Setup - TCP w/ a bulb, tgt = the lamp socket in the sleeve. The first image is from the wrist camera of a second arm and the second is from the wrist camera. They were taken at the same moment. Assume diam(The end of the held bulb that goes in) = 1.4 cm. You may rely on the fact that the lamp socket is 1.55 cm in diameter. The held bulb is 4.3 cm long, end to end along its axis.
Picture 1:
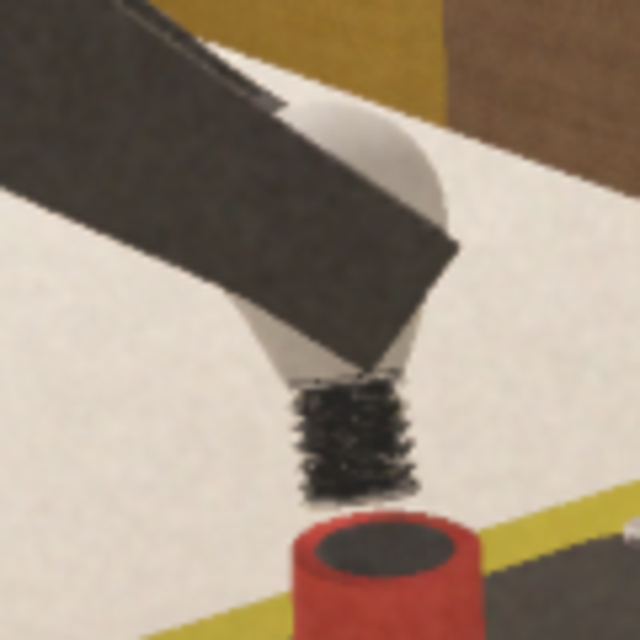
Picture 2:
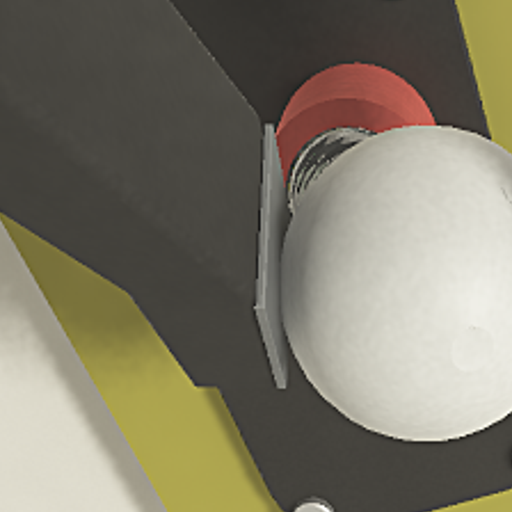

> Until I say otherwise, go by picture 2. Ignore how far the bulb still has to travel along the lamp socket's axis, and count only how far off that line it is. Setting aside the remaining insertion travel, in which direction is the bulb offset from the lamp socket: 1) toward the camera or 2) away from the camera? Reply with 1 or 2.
1

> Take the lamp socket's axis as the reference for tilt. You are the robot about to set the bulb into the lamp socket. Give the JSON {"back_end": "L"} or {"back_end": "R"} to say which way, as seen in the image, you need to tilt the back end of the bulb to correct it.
{"back_end": "L"}

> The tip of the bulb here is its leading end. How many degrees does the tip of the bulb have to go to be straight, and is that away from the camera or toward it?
5.0°, toward the camera
